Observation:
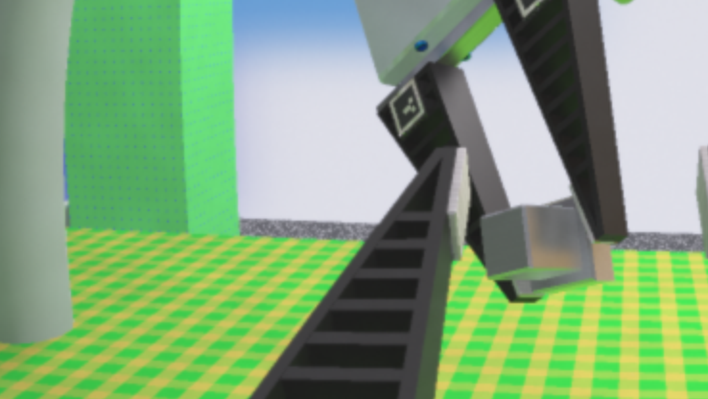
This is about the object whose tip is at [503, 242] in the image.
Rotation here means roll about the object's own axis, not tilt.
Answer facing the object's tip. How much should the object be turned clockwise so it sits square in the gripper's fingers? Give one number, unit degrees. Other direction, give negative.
-19

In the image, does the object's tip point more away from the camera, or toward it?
Toward
